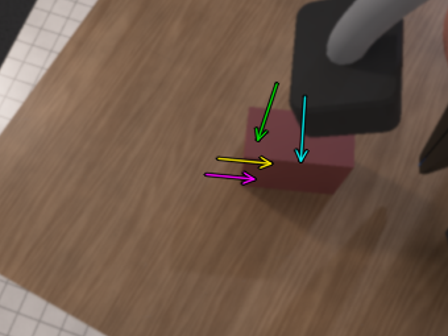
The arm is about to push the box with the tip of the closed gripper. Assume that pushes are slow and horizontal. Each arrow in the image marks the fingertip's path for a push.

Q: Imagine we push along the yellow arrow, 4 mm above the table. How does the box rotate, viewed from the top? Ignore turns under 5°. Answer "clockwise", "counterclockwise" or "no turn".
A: no turn

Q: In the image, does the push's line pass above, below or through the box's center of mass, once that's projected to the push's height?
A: Through it

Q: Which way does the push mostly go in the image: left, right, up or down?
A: right
